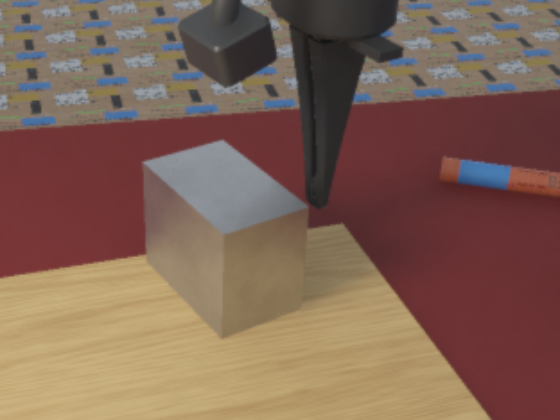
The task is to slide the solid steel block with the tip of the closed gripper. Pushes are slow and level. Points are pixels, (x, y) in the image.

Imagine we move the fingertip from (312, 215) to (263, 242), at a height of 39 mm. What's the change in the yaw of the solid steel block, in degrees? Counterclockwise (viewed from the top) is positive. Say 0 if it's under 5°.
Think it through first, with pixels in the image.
In the image, it goes mostly left.
The center of mass is at (222, 235). Projected to the push's height, it's at (222, 227).
The push's line passes below the center of mass.
Pushing left, below the center of mass, turns it clockwise.
Answer: -19
